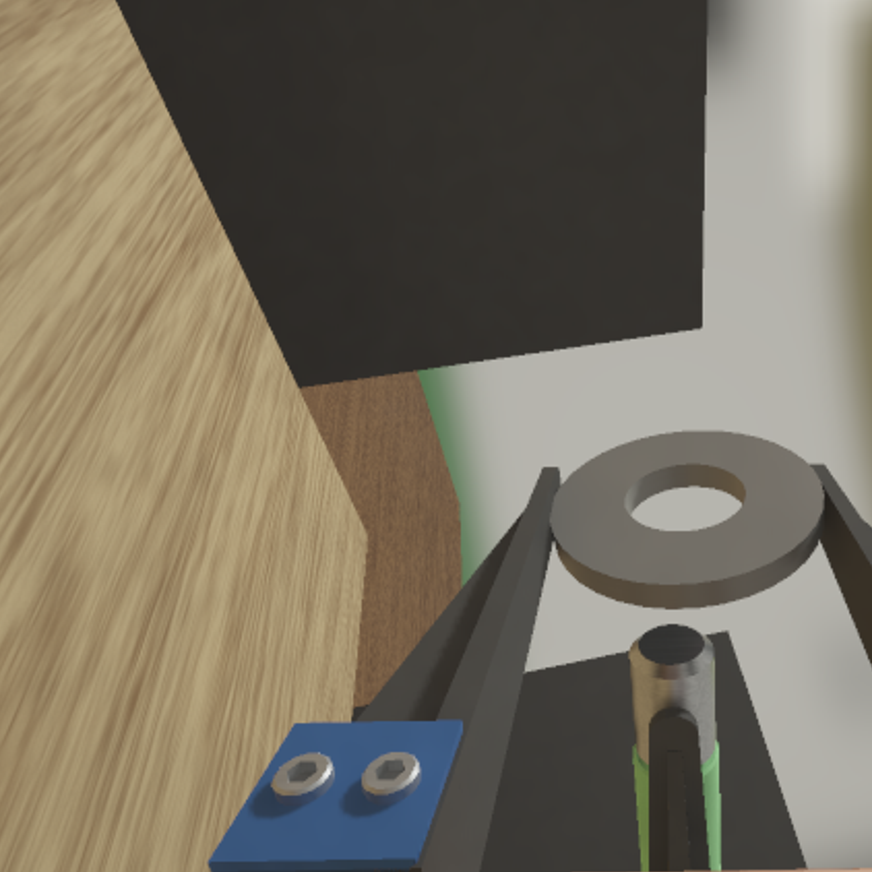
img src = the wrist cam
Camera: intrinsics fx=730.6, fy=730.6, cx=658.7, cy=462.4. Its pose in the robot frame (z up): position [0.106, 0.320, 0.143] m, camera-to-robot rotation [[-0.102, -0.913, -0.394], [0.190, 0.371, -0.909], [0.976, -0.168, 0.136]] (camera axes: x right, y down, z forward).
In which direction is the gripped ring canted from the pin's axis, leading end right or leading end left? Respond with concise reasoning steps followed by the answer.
Leading end at [687, 519]
10 mm back along its center line: [683, 475]
If it were straight, that would be at [685, 471]
The difference has a component of 3.1 px left
At about 5.32 px/mm, that's 3.1 / 5.32 = 0.6 mm
Its tail end leans asin(0.6 / 10) = 3° that way, so its leading end points right
Final answer: right
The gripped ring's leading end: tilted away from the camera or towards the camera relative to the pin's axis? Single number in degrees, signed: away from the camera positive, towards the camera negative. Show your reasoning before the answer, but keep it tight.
Leading end at [687, 519]
10 mm back along its center line: [683, 475]
If it were straight, that would be at [685, 471]
The difference has a component of 2.9 px towards the camera
At about 2.13 px/mm, that's 2.9 / 2.13 = 1.4 mm
Its tail end leans asin(1.4 / 10) = 8° that way, so its leading end points away from the camera
Final answer: 8
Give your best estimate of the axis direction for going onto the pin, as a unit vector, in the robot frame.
[-1.00, 0.00, -0.06]
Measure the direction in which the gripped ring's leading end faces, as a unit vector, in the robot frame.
[-0.99, -0.12, 0.02]
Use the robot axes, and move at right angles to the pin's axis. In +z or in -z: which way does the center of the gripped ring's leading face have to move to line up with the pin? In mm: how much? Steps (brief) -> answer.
Move right ≈ -4.2 mm, along [-0.06, 0.19, 0.98]
Move away from the camera ≈ -1.0 mm, along [-0.01, -0.98, 0.19]
z: -4.2 × 0.98 + -1.0 × 0.19 = -4.3 mm
Final answer: 4.3 mm -z
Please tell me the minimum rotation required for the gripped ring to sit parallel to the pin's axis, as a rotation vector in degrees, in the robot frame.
[0, -5, -7]
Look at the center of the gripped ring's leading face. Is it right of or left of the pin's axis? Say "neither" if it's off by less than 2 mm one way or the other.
right
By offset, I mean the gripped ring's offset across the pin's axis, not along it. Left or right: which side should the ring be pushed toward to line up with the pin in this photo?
left
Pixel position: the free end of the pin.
[671, 643]
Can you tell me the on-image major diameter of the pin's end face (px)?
66
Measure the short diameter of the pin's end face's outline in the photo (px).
41
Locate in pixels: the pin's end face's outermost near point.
[671, 664]
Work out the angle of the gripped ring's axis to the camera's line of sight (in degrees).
55
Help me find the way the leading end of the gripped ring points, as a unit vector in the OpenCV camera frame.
[0.10, 0.86, 0.51]
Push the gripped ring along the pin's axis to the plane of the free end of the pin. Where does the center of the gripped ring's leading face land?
[691, 640]
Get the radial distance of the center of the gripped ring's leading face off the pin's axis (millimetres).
4.3
